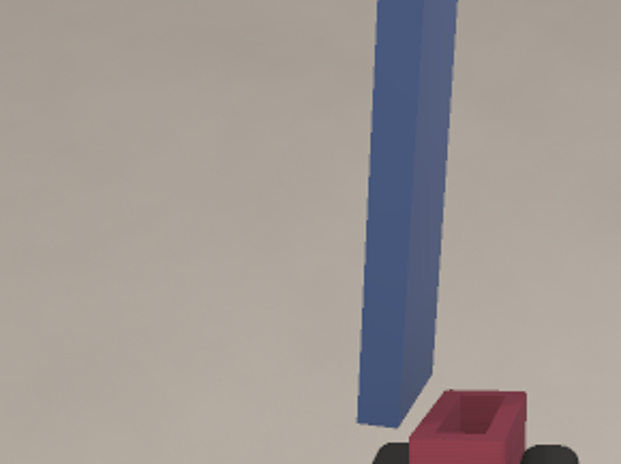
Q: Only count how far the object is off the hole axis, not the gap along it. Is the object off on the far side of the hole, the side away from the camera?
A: Yes
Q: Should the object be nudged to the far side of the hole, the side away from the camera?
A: No
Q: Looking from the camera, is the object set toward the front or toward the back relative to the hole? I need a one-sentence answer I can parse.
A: It is set toward the back.
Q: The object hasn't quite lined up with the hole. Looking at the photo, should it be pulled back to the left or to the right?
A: It should be pulled back to the right.
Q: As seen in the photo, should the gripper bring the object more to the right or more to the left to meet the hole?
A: It should bring it more to the right.
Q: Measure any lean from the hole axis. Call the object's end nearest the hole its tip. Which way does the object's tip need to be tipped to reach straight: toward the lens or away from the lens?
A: Toward the lens, by 11°.
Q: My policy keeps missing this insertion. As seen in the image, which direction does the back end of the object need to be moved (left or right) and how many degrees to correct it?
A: Left, 3 degrees
